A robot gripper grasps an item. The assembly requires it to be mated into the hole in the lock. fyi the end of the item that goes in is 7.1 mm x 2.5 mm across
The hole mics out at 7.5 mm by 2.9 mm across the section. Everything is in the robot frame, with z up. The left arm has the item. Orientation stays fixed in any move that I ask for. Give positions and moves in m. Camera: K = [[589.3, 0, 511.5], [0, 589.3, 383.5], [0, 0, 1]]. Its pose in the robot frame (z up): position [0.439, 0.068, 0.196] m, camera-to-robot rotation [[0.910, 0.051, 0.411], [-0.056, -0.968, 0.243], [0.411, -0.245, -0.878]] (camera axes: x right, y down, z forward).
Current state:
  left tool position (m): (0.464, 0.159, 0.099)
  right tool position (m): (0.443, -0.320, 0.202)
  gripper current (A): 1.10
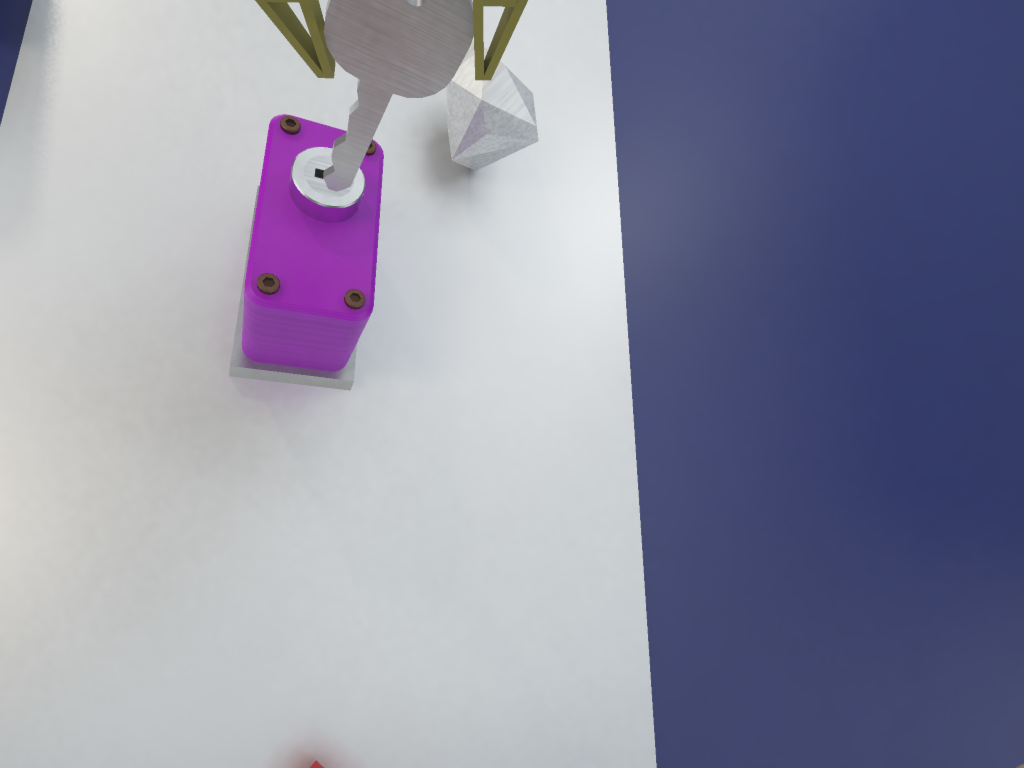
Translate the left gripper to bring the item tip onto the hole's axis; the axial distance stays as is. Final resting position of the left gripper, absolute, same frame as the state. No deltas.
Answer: (0.465, 0.170, 0.098)
